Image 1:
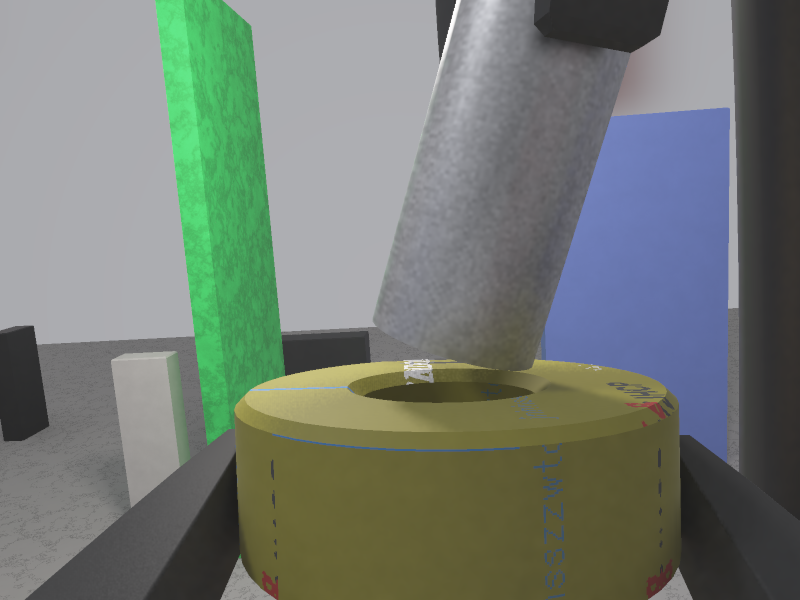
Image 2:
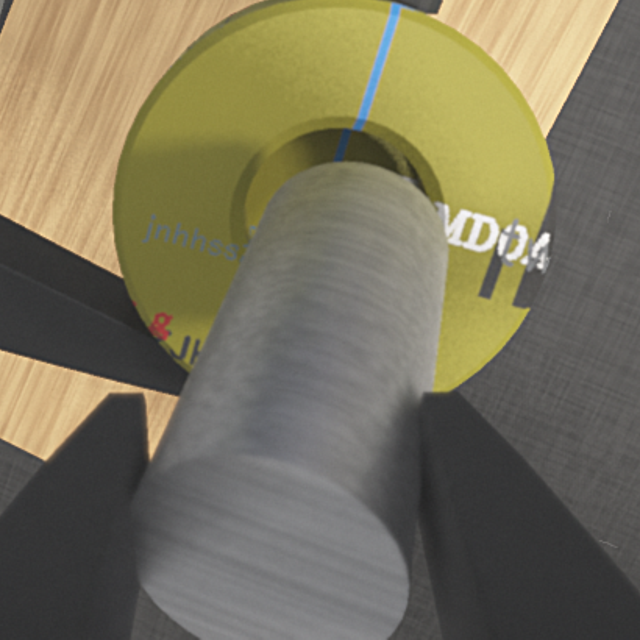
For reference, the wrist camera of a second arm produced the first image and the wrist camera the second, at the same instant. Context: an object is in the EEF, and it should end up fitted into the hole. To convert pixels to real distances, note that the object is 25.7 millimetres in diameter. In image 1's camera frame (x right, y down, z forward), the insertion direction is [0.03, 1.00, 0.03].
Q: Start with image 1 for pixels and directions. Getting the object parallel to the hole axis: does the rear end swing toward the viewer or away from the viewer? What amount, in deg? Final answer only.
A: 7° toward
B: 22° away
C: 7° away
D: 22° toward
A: C
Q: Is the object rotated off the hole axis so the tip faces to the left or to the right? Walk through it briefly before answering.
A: Tip at [452, 339]
30 mm back along its center line: [507, 148]
If it were straight, that would be at [446, 145]
The difference has a component of 59.5 px to the right
At about 6.68 px/mm, that's 59.5 / 6.68 = 8.9 mm
Its rear end leans asin(8.9 / 30) = 17° that way, so its tip points to the left
Final answer: left
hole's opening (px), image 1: [447, 383]
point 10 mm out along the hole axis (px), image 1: [446, 317]
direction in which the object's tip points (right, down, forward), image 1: [-0.26, 0.95, 0.17]
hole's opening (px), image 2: [337, 222]
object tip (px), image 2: [352, 246]
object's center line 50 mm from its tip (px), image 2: [273, 524]
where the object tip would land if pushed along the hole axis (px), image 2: [348, 232]
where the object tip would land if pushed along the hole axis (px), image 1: [453, 380]
